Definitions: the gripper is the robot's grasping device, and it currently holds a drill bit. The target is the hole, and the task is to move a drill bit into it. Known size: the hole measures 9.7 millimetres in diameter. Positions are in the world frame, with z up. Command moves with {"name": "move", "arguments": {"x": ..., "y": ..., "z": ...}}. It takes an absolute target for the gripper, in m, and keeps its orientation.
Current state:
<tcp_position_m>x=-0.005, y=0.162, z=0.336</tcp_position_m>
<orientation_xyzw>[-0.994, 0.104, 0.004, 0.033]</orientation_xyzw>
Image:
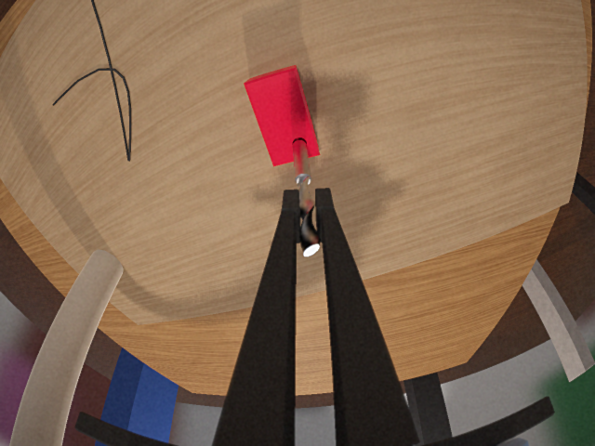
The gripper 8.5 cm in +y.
{"name": "move", "arguments": {"x": -0.005, "y": 0.247, "z": 0.336}}
